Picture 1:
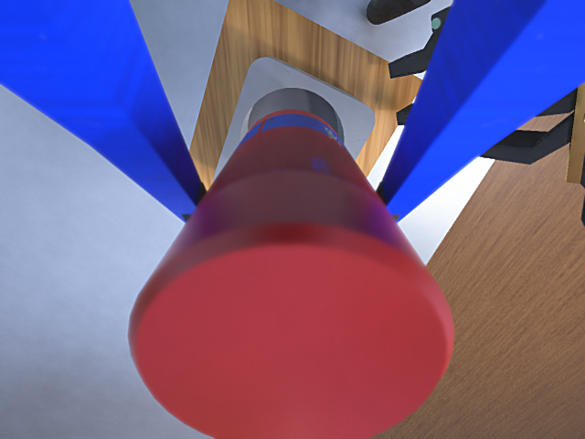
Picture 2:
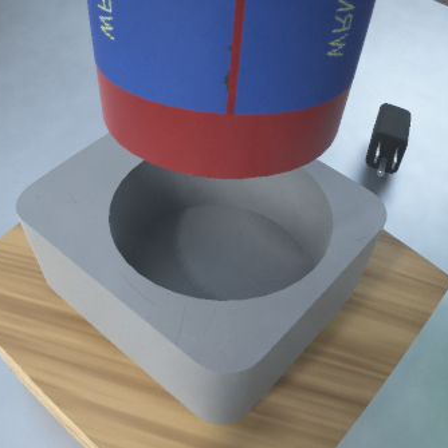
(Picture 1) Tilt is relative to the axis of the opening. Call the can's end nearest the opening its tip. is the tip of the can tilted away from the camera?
yes

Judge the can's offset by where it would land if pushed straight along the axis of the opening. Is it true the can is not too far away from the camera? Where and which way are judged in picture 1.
No

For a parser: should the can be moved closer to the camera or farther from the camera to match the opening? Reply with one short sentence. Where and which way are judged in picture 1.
It should be moved closer to the camera.

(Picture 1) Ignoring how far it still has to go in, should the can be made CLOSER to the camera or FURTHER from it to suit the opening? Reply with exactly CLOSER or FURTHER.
CLOSER
